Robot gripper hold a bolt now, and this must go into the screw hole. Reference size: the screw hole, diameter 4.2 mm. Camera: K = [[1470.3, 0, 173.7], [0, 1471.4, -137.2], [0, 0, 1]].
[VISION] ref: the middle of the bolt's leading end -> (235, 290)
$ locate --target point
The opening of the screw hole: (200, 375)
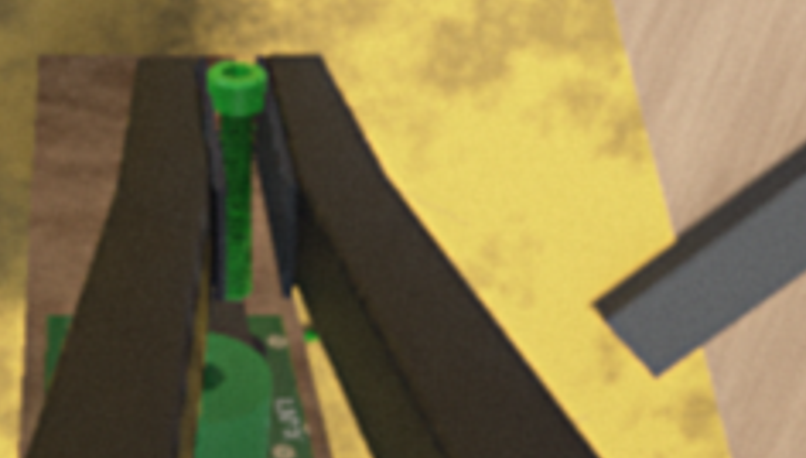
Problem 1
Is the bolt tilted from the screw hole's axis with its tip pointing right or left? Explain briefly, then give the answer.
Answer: Tip at (235, 290)
20 mm back along its center line: (236, 78)
If it were straight, that would be at (248, 78)
The difference has a component of 11.5 px left
At about 12.27 px/mm, that's 11.5 / 12.27 = 0.9 mm
Its tail end leans asin(0.9 / 20) = 3° that way, so its tip points right
=> Right
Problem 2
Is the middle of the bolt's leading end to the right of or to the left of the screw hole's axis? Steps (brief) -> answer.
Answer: Tip at (235, 290), screw hole at (200, 375)
Gap along the axis ≈ 8.6 mm
Pushed straight in, it lands at (229, 375)
Its miss has a component of 29.1 px right
Scale that way ≈ 11.44 px/mm
Offset = 29.1 / 11.44 = 2.5 mm
=> Right
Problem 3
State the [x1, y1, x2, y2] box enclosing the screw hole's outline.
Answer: [176, 360, 224, 391]
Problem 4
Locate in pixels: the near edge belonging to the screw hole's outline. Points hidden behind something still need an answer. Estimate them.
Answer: (199, 391)
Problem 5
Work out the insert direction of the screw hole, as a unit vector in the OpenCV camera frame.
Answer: [-0.04, 0.95, 0.31]
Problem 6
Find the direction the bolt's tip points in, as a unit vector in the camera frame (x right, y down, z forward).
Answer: [0.01, 0.95, 0.31]
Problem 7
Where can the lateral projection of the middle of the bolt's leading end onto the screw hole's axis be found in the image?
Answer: (205, 290)
